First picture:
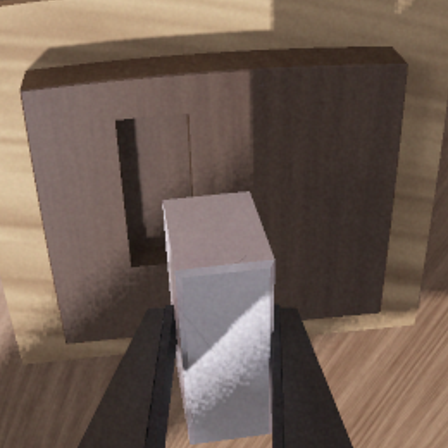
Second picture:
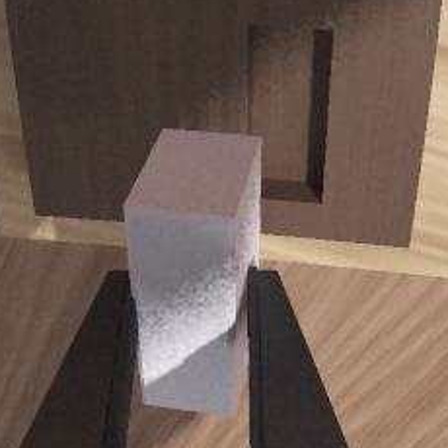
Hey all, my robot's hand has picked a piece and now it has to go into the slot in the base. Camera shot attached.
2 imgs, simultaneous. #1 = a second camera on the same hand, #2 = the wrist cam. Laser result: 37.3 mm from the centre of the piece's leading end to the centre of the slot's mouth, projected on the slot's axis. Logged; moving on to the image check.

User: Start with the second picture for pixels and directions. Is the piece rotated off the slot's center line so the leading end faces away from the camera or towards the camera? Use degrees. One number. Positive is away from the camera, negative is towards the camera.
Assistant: -1
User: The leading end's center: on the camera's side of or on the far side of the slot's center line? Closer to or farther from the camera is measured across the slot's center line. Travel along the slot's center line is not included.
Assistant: Far side
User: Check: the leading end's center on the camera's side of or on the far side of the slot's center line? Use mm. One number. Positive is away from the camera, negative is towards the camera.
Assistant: 3.3
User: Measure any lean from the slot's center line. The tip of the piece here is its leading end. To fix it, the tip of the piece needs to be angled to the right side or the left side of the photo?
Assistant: It needs to be angled to the left side.
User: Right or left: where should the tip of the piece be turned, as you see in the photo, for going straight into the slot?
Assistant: left
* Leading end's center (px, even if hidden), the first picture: (209, 282)
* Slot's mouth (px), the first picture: (158, 194)
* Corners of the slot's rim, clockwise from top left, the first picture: (114, 120), (188, 113), (196, 261), (131, 267)
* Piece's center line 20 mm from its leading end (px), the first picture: (226, 352)
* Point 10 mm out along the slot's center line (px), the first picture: (160, 217)
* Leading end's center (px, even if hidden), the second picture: (214, 231)
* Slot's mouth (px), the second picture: (287, 118)
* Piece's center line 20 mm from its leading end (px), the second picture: (186, 311)
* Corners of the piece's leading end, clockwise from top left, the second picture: (170, 130), (256, 138), (253, 319), (179, 310)
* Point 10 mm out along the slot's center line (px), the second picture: (281, 143)
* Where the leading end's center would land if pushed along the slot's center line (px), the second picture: (247, 123)
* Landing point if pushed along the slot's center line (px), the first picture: (192, 184)
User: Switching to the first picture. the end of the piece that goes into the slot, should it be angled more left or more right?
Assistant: right
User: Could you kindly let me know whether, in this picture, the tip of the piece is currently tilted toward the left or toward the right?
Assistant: The tip is tilted toward the left.
